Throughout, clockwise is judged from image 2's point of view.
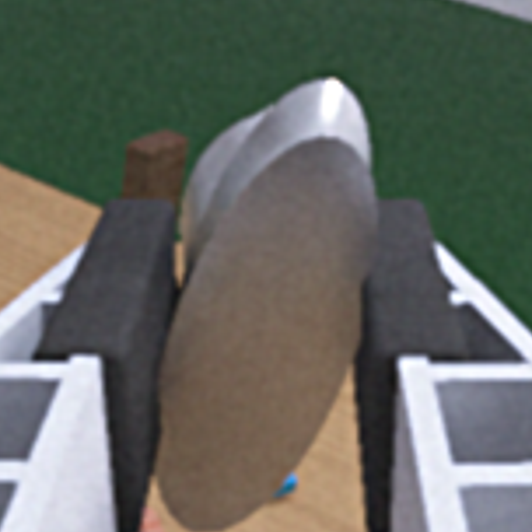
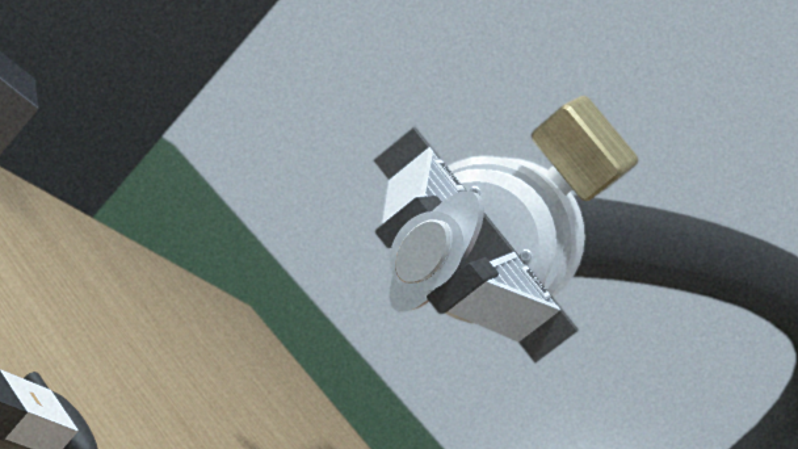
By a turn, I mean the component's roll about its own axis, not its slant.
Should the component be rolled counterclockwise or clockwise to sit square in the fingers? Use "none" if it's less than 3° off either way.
Clockwise
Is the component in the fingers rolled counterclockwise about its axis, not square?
Yes
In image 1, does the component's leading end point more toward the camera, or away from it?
Away
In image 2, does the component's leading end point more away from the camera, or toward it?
Toward
